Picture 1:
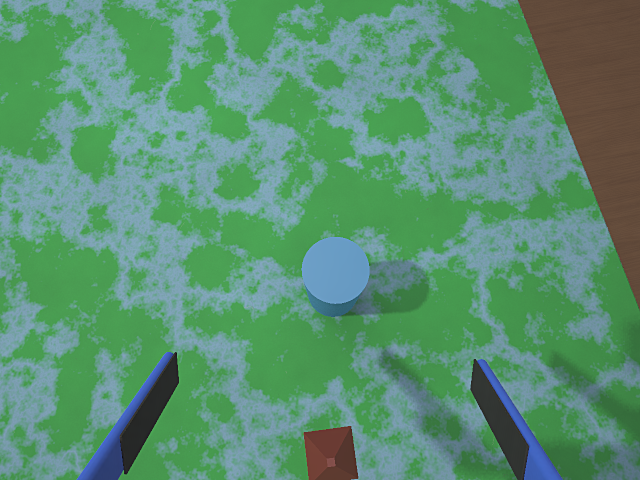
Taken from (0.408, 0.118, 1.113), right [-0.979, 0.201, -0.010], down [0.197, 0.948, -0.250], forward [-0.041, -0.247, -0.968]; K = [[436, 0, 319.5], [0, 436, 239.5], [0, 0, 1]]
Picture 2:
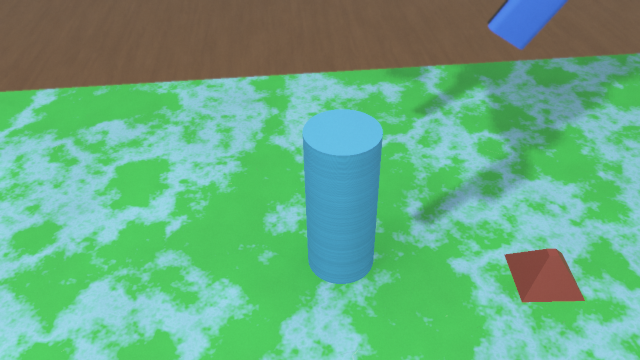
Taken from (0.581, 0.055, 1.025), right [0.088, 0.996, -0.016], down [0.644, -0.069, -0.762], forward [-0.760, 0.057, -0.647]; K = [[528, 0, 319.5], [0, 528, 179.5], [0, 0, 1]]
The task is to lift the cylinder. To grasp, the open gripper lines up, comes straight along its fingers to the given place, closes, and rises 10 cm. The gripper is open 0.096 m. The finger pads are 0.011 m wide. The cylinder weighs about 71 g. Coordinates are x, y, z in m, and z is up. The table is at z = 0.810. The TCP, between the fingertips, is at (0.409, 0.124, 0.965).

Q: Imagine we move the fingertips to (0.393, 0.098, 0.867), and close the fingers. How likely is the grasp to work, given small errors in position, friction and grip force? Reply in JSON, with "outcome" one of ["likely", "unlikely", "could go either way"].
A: {"outcome": "unlikely"}
